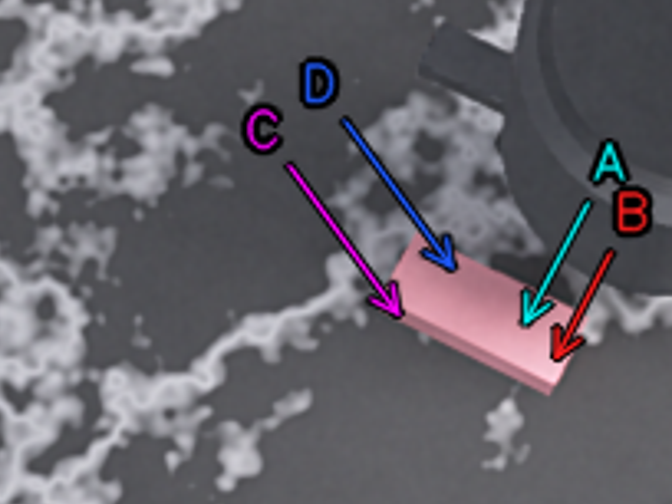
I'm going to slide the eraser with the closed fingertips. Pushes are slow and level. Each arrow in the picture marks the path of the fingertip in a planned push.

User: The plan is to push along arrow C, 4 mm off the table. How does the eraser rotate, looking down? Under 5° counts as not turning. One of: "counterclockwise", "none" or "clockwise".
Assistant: counterclockwise
